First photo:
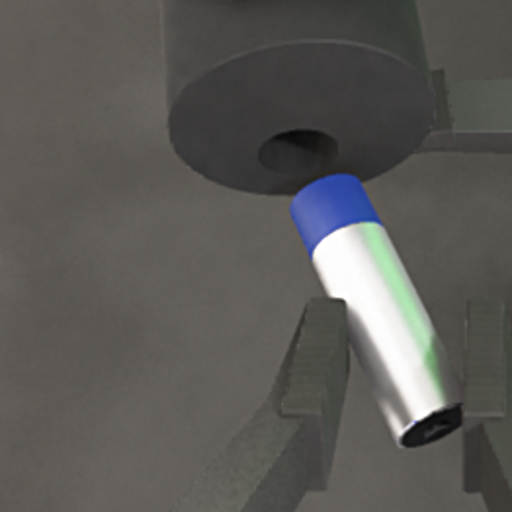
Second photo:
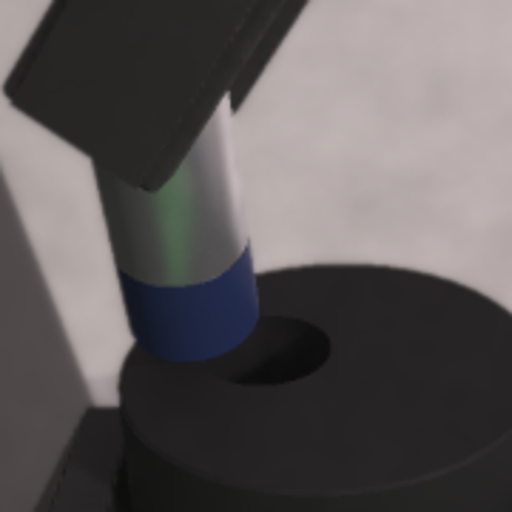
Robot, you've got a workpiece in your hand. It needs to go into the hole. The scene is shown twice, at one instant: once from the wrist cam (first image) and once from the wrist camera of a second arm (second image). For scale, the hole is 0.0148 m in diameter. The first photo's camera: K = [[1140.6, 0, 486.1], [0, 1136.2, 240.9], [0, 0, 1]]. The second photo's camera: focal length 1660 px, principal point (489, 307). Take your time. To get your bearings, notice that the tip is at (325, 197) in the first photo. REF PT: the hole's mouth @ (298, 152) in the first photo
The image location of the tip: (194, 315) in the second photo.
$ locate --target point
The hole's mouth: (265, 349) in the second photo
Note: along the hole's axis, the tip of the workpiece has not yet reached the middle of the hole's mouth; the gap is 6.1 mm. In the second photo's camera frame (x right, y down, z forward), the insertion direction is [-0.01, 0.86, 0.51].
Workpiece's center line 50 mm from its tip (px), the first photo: (436, 427)
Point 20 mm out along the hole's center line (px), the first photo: (310, 247)
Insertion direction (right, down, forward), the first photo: [-0.18, -0.86, 0.47]
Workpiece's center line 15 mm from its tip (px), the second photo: (175, 214)
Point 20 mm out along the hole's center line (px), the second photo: (255, 191)
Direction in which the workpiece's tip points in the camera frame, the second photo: [0.00, 0.70, 0.72]
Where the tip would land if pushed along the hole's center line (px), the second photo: (198, 362)
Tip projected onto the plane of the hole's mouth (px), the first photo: (321, 170)

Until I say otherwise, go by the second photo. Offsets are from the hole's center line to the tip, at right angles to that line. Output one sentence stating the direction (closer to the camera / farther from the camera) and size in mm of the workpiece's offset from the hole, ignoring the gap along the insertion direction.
The workpiece is 2 mm closer to the camera.

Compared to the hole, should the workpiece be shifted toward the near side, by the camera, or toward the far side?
Toward the far side, 2 mm.

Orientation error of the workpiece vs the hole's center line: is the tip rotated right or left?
Right

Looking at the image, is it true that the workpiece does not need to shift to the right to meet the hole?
No

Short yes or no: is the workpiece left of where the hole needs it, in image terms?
Yes

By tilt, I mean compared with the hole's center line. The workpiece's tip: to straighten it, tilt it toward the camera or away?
Toward, by 15°.

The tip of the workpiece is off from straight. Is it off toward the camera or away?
away
